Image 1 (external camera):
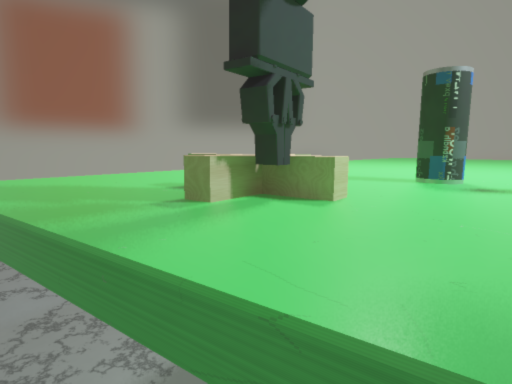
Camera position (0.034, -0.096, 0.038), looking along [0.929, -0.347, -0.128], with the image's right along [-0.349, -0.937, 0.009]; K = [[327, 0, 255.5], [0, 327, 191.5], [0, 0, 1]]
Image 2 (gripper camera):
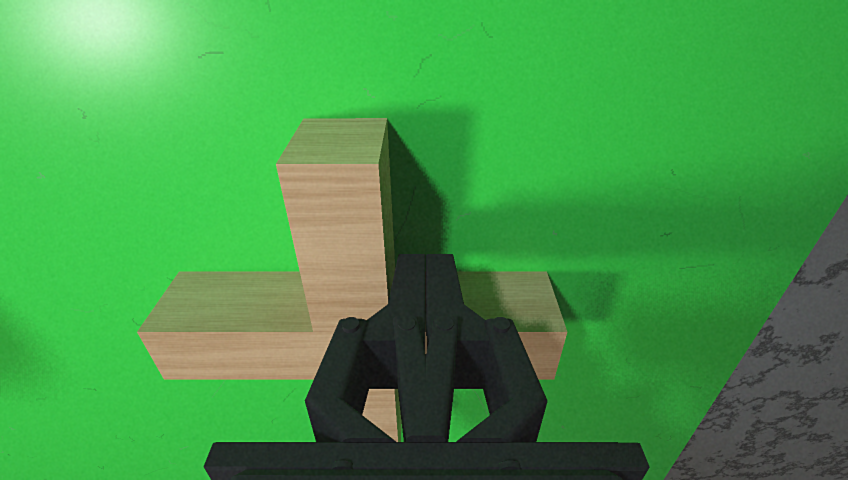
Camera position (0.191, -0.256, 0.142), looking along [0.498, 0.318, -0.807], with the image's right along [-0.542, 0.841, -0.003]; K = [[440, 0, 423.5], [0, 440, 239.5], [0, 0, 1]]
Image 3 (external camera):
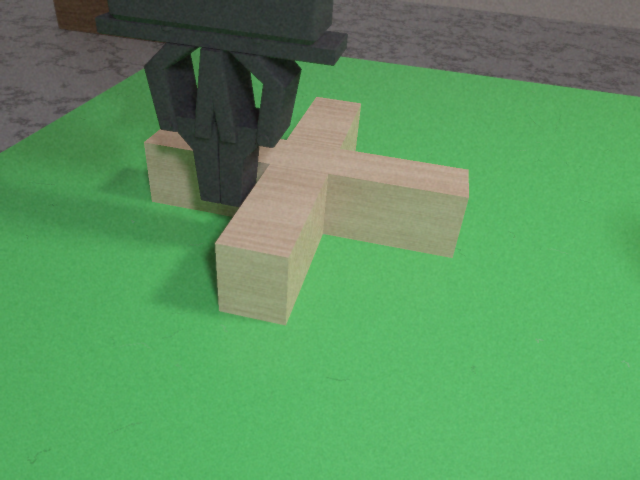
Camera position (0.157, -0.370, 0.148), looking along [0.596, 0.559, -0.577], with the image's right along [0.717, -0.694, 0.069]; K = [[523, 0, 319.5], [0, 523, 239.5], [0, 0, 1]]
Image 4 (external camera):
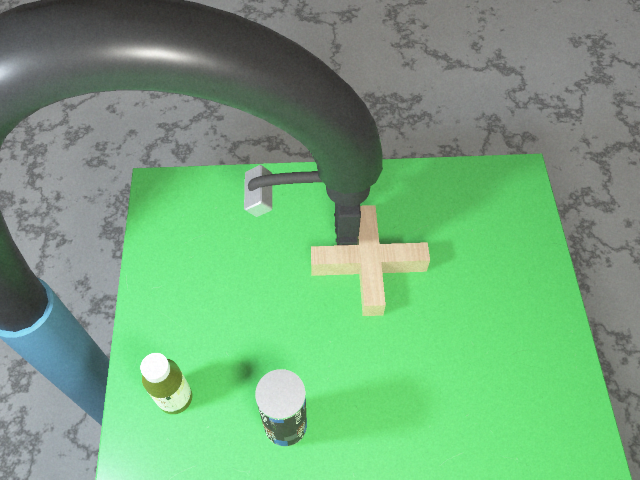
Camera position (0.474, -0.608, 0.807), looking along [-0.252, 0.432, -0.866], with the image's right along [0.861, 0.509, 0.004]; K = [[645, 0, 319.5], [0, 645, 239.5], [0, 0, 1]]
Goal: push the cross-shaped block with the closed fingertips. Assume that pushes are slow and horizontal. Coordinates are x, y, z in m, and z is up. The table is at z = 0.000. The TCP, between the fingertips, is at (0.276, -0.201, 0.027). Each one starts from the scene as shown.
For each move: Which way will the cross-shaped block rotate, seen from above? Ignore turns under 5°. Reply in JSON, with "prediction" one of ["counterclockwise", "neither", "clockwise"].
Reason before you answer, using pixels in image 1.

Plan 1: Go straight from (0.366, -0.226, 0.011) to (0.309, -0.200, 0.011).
Center of mass: (258, 173)
Path: (261, 175) to (257, 180)
The line of the push goes through the center of mass.
That leaves almost no lever to turn it.
Answer: {"prediction": "neither"}

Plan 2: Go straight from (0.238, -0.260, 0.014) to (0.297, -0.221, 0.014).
Center of mass: (258, 173)
Path: (363, 182) to (284, 177)
Looking along the push, its line passes 0.002 m right of the center of mass.
That leaves almost no lever to turn it.
Answer: {"prediction": "neither"}

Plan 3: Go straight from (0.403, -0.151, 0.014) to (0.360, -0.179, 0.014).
Center of mass: (258, 173)
Path: (186, 170) to (220, 173)
Looking along the push, its line passes 0.001 m left of the center of mass.
That leaves almost no lever to turn it.
Answer: {"prediction": "neither"}

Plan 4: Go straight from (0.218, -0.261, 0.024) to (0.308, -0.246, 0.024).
Center of mass: (258, 173)
Path: (383, 171) to (303, 165)
Looking along the push, its line passes 0.039 m right of the center of mass.
Pushing on the right turns it counterclockwise.
Answer: {"prediction": "counterclockwise"}

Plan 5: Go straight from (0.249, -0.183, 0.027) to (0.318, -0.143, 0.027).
Center of mass: (258, 173)
Path: (264, 166) to (191, 162)
Looking along the push, its line passes 0.054 m left of the center of mass.
Pushing on the left turns it clockwise.
Answer: {"prediction": "clockwise"}

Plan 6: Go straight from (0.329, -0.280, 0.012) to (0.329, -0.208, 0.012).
Center of mass: (258, 173)
Path: (322, 176) to (257, 177)
Looking along the push, its line passes 0.010 m right of the center of mass.
Pushing on the right turns it counterclockwise.
Answer: {"prediction": "counterclockwise"}
